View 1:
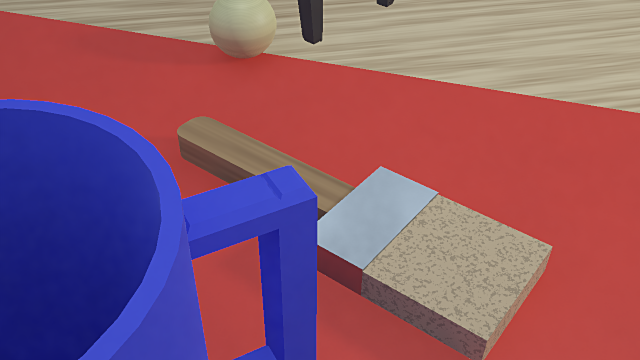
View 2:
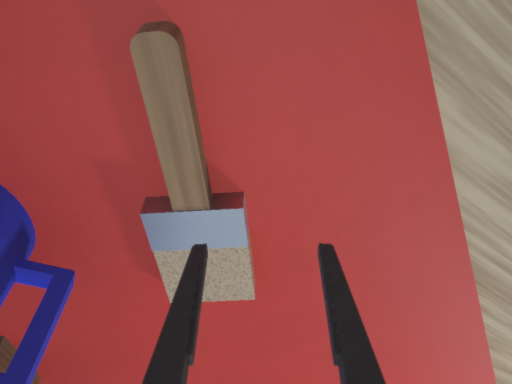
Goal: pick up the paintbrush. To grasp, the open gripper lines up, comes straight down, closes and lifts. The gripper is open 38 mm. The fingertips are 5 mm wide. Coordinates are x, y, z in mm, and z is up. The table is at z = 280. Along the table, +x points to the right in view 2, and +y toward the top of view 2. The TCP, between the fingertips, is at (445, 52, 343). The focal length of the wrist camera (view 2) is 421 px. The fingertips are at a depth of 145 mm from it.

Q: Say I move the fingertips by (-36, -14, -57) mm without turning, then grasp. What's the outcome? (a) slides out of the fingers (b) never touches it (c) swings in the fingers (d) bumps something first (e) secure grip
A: e
